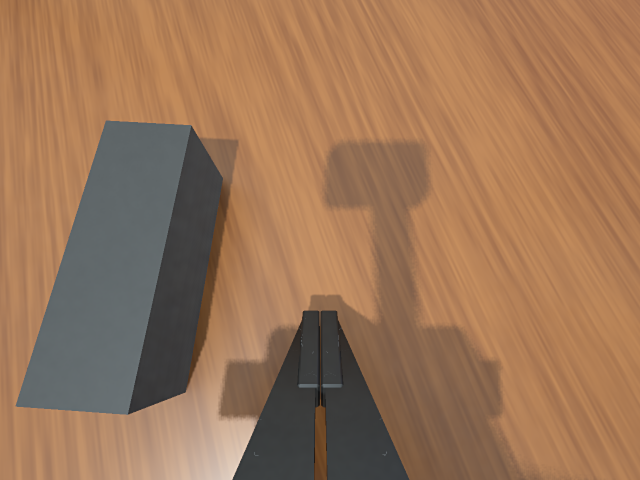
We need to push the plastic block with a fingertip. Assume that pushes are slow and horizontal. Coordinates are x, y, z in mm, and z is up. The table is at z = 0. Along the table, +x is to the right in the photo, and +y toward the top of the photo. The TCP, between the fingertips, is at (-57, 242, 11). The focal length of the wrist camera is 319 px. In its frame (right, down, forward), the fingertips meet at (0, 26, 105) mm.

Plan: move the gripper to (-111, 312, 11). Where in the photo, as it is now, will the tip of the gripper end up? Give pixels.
(183, 136)

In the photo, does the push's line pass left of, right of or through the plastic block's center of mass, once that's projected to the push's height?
Right of it

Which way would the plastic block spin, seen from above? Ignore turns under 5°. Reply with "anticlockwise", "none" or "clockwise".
anticlockwise

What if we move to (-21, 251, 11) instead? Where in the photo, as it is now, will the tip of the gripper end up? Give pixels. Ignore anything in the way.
(425, 292)

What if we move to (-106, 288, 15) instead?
(182, 186)

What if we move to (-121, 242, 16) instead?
(113, 318)
